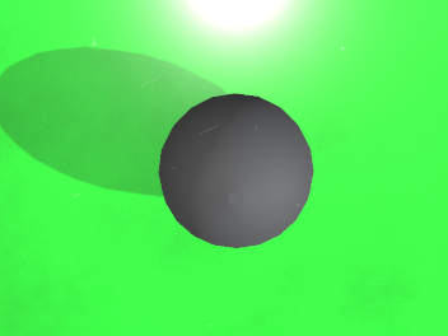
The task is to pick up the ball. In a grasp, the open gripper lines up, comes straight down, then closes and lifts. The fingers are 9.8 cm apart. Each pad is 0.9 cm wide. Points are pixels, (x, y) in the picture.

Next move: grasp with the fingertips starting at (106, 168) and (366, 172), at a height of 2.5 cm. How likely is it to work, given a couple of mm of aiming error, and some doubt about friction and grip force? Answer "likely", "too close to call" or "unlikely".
likely
